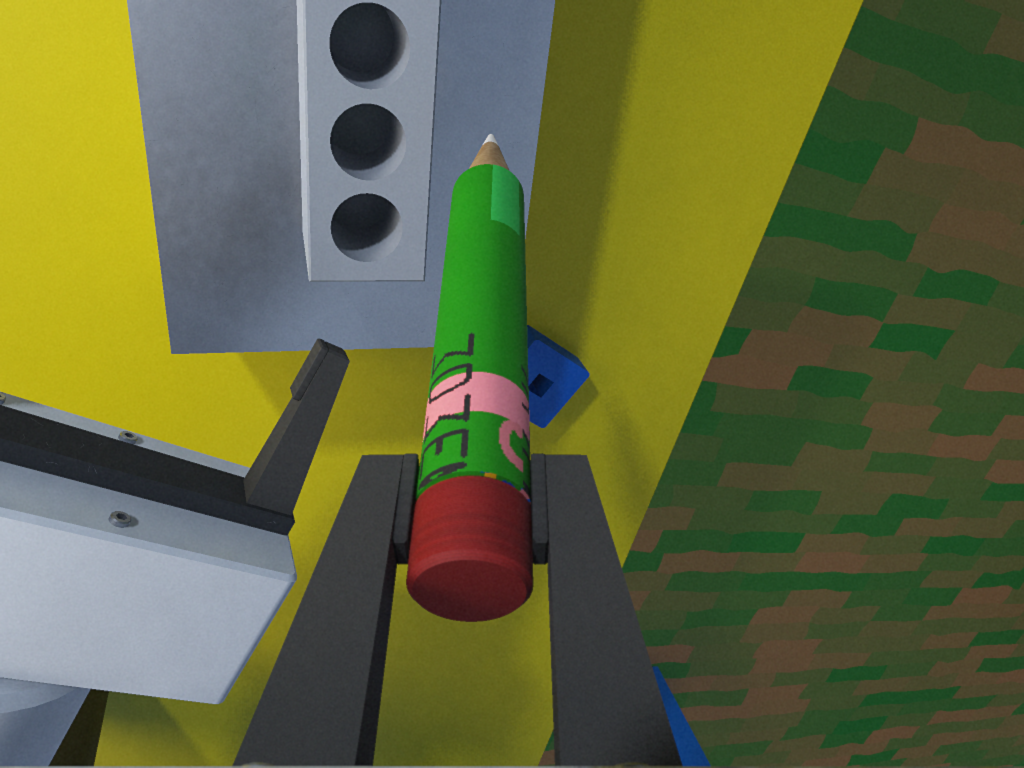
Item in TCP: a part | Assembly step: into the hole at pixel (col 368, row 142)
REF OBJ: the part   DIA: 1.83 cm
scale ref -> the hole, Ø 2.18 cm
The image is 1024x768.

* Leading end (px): (491, 137)
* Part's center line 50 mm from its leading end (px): (486, 228)
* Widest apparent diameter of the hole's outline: 78 px
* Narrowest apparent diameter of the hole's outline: 75 px
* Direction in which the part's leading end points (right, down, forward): [0.00, -0.68, 0.73]
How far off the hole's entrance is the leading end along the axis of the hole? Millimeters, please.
Unclear when looking along the axis: roughly 5 to 29 mm. A side view would settle it.
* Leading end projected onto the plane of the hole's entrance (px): (483, 130)
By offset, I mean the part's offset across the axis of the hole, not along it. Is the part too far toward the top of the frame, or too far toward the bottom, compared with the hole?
Too far toward the top
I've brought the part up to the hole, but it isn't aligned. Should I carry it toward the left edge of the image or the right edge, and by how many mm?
The left edge, 34 mm
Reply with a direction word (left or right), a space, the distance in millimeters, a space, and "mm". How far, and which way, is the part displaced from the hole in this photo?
right 34 mm
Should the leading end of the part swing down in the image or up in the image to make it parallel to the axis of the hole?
Down
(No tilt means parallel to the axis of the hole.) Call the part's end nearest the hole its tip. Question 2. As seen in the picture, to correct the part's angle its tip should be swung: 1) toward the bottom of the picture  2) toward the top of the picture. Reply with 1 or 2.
1
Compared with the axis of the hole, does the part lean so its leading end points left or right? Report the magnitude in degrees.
Right, 16 degrees
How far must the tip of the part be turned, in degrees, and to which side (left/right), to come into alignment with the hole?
16 degrees, left
